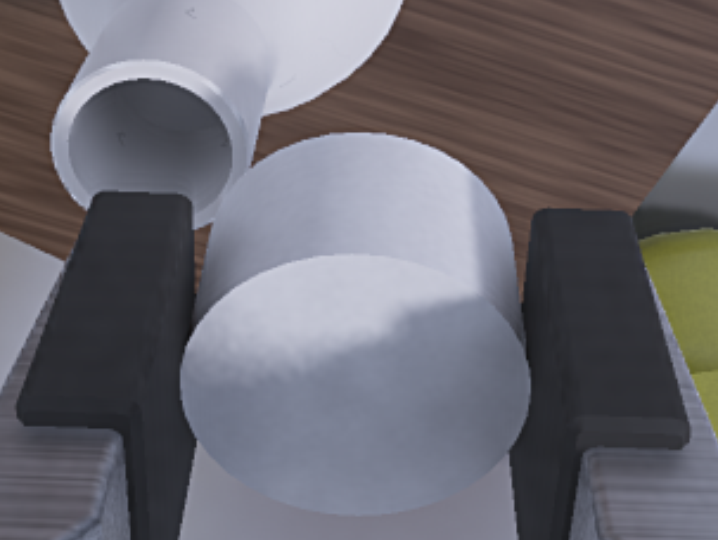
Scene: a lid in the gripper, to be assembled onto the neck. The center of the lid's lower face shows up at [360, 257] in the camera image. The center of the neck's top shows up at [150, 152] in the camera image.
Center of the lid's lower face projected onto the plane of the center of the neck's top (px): [363, 197]
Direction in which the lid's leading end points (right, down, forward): [0.01, -0.44, 0.90]
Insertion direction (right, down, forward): [0.01, -0.36, 0.93]
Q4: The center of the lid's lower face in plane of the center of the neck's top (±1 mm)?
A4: No
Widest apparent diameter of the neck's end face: 202 px
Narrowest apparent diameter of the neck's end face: 173 px
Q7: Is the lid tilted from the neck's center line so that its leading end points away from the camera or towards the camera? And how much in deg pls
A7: Towards, 5 degrees
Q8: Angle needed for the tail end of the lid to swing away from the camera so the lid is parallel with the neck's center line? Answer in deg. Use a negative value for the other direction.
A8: -5
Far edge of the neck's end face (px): [135, 235]
